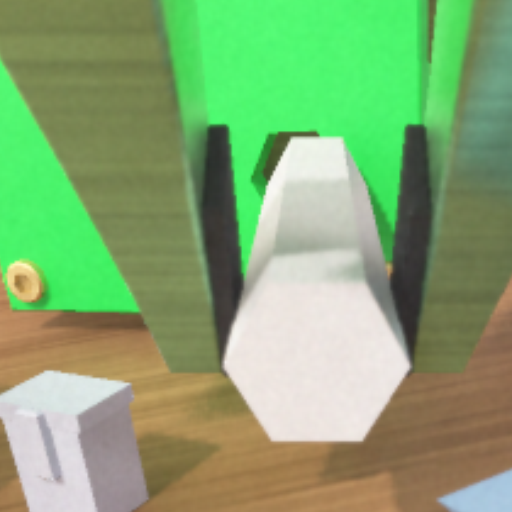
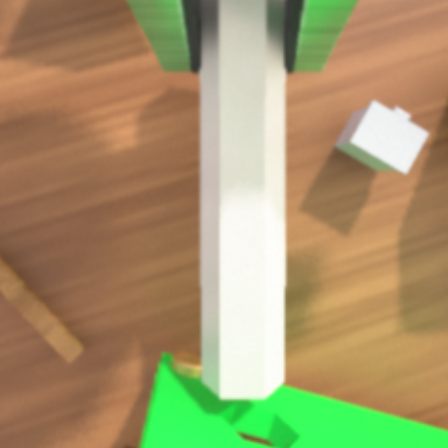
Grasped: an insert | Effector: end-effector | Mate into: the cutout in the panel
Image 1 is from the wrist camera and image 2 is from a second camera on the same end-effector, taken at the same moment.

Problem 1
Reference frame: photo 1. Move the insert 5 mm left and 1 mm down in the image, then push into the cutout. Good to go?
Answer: No. Swing the insert's tail end 17° left and 3° down in the image, pivoting on its tip. Roll it 4° counterclockwise, as seen from its tail end. Then make that move, and slide it straight in.
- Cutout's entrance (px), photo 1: [296, 179]
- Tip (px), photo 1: [316, 185]
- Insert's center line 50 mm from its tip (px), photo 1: [316, 283]
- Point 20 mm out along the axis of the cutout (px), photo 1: [247, 212]
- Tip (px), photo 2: [242, 381]
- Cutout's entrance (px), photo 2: [260, 425]
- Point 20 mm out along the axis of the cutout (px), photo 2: [295, 313]
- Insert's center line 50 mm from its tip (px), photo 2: [242, 80]
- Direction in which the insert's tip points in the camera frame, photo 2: [0.00, 1.00, 0.05]
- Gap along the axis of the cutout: 7 mm
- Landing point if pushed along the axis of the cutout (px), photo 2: [231, 418]
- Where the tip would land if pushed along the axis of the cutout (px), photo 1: [330, 175]
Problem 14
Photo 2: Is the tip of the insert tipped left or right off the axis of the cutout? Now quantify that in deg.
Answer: Right, 17°
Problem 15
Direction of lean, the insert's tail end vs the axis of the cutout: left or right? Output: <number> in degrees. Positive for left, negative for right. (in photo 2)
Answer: 17
